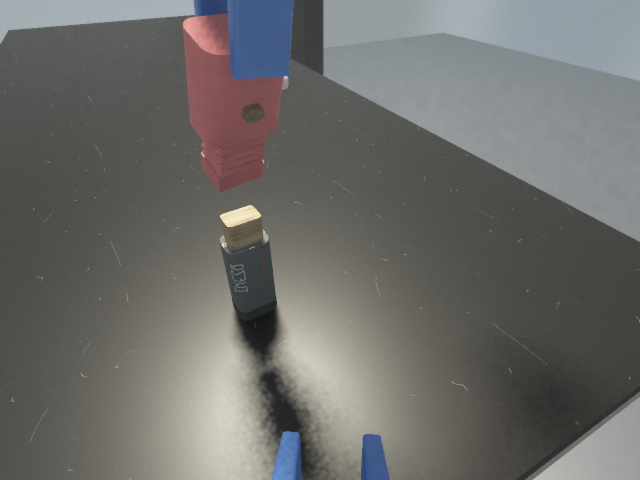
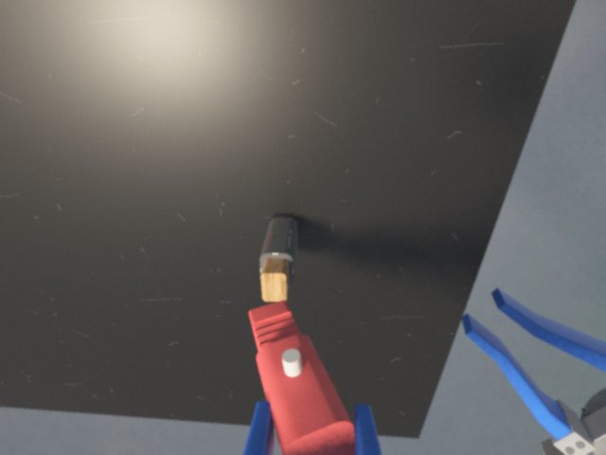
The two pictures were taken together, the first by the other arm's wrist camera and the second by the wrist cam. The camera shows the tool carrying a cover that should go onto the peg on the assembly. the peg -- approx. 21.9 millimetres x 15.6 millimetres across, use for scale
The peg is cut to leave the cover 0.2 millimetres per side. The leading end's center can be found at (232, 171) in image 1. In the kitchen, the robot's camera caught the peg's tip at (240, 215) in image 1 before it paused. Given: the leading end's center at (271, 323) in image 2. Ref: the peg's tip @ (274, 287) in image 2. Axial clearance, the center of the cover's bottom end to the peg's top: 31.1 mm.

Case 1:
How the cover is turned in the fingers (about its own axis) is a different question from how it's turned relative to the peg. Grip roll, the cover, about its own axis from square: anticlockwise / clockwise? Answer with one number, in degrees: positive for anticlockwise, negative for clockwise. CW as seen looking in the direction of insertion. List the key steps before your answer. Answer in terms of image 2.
Across its leading end, its midline runs from (252, 329) to (288, 318)
Square in the fingers, that would run from (252, 327) to (288, 319)
So it's rolled about 7° anticlockwise
So: +7
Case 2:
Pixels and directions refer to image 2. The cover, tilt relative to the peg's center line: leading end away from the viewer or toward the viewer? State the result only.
away
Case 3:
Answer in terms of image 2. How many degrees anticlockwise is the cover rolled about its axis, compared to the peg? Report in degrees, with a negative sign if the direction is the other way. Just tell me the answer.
+7
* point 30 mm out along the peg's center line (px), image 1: (233, 171)
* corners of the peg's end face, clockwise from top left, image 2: (260, 273), (285, 273), (286, 301), (262, 301)
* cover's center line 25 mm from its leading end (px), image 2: (283, 356)
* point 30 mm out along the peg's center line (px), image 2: (267, 321)
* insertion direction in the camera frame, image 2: [0.04, -0.46, 0.89]
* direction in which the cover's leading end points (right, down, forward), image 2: [-0.32, -0.40, 0.86]
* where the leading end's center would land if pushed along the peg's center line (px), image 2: (277, 289)
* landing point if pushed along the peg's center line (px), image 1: (240, 217)
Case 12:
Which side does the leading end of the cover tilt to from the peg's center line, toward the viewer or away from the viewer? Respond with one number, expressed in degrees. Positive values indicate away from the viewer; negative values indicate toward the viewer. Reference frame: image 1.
+19
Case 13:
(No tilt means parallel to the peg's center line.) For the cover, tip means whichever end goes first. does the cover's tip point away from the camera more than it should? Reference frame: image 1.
yes
